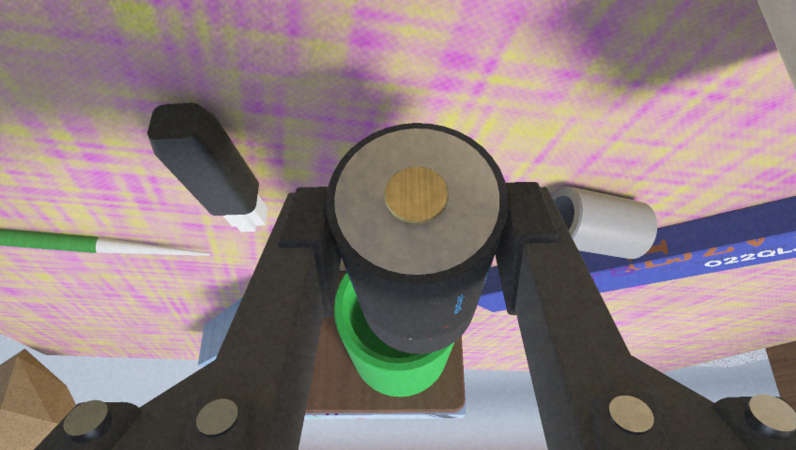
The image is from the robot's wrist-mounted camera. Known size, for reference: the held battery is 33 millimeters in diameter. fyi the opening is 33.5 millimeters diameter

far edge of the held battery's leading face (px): (419, 243)
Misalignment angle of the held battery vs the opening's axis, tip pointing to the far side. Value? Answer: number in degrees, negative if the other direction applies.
+0.3
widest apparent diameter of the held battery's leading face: 114 px
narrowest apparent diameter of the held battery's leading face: 110 px
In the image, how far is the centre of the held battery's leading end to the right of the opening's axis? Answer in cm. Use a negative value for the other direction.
+0.61
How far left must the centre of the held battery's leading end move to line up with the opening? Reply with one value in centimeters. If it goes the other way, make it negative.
+0.61
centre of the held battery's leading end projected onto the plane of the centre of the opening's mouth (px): (416, 316)
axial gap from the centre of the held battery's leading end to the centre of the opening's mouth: 2.25 cm
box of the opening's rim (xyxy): [348, 259, 448, 356]
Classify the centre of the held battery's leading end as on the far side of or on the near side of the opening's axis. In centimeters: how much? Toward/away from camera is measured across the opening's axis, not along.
0.36 cm to the near side
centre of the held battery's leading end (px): (418, 296)
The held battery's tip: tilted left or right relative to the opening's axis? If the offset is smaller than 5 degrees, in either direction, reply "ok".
ok
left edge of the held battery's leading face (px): (361, 295)
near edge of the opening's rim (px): (396, 356)
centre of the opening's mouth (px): (398, 305)
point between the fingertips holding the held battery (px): (417, 223)
